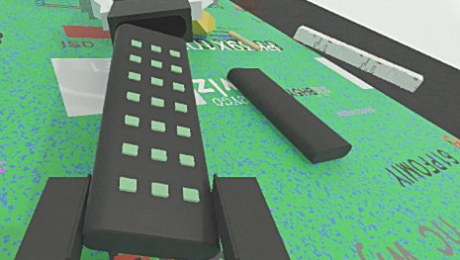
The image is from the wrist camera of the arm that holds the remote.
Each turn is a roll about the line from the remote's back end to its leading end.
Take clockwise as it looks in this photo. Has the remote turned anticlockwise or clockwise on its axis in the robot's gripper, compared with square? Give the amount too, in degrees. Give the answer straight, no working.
18.1° clockwise

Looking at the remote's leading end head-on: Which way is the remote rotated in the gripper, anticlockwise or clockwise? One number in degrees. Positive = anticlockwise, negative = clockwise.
18.1

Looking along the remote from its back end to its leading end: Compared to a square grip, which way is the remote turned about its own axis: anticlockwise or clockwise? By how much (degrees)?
18.1° clockwise
